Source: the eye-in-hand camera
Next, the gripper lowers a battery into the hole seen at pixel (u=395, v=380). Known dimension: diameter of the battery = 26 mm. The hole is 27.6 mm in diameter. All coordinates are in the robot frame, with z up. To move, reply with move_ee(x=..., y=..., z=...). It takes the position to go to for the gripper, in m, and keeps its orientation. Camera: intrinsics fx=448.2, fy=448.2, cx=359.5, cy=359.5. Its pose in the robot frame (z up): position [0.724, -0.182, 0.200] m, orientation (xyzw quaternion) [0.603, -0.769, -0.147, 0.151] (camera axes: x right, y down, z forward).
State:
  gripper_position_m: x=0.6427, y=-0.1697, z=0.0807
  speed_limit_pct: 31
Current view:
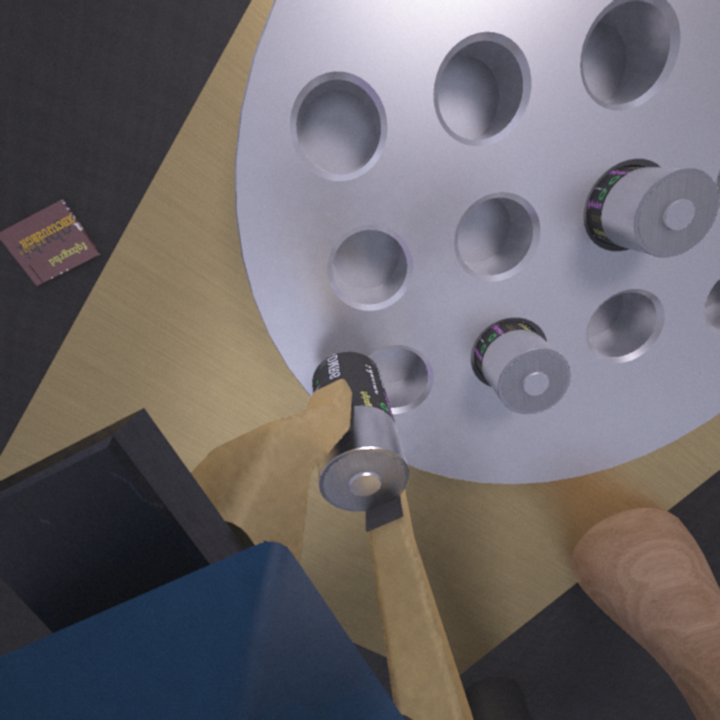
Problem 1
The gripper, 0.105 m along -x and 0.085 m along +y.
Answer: move_ee(x=0.5377, y=-0.0847, z=0.0807)

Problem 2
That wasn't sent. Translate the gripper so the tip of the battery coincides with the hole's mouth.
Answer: move_ee(x=0.6321, y=-0.1878, z=0.0697)
